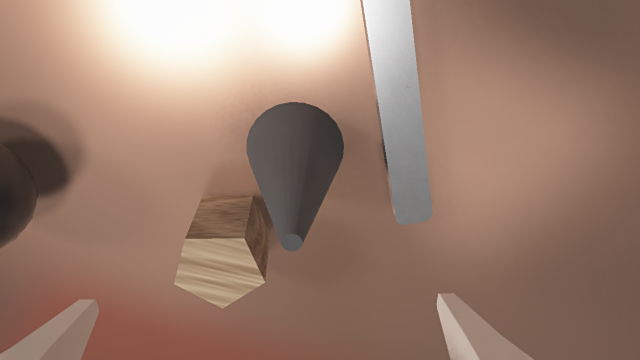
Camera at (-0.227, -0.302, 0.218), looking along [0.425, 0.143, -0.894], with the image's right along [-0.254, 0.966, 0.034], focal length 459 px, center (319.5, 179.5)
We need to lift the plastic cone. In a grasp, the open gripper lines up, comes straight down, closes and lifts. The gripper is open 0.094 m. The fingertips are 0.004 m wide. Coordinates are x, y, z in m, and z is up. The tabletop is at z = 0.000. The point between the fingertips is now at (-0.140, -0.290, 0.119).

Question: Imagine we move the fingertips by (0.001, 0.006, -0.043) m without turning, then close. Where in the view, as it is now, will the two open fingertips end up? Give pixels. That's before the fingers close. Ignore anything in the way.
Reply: (163, 228) and (421, 225)

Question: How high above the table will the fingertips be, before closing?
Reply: 0.077 m

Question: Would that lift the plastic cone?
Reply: Yes
